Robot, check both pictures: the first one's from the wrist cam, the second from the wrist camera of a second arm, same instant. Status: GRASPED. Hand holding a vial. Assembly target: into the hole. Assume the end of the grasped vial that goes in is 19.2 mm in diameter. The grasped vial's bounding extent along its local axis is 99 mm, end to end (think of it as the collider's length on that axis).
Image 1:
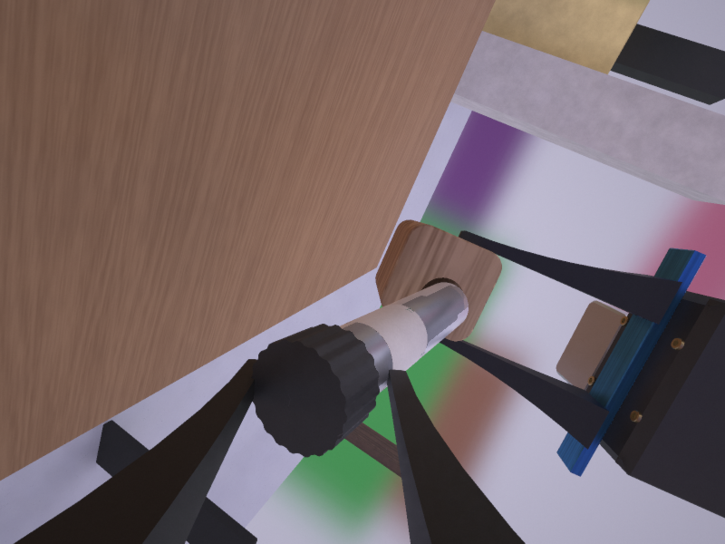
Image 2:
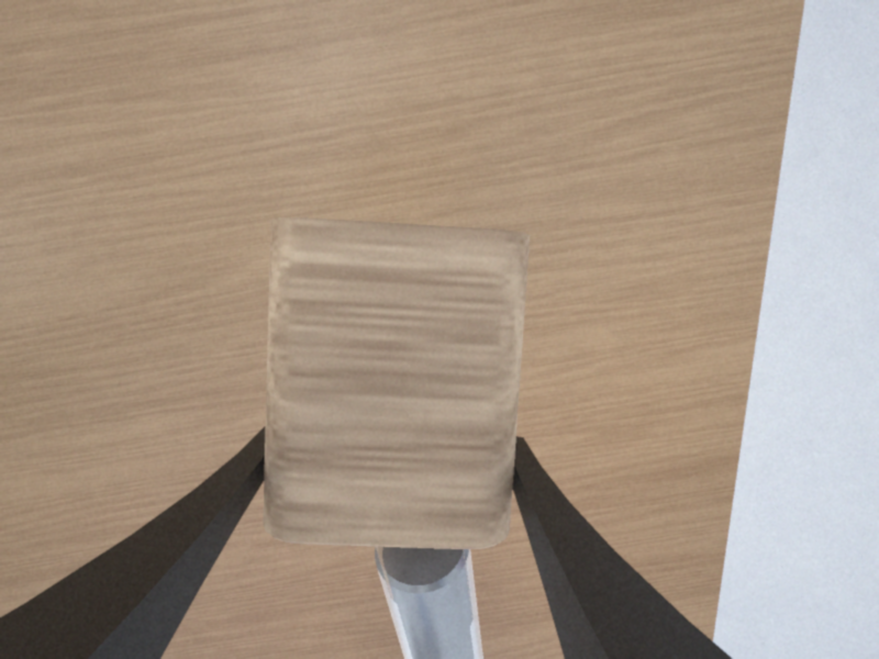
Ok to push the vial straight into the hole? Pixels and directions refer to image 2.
Not yet. Swing the vial's back end 9° to the left and 28° nearer to the camera, pivoting on its tip. Then push it straight in.
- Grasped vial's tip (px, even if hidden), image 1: (445, 305)
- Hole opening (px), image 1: (441, 300)
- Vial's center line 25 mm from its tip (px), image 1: (424, 318)
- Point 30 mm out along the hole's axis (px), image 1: (458, 319)
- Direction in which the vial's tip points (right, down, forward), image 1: [0.48, -0.12, 0.87]
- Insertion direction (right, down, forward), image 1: [-0.02, -0.16, 0.99]
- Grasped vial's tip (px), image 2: (421, 543)
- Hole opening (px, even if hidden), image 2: (423, 499)
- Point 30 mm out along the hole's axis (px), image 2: (415, 642)
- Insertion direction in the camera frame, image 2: [0.05, -1.00, -0.08]
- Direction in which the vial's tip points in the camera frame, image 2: [-0.10, -0.83, -0.54]
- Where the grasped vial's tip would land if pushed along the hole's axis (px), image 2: (423, 499)
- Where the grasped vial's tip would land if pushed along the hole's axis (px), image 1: (441, 300)
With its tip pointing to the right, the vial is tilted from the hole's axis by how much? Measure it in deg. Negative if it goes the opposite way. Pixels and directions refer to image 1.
30
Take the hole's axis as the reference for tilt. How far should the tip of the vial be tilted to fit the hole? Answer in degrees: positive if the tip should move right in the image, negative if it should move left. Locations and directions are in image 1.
-30°
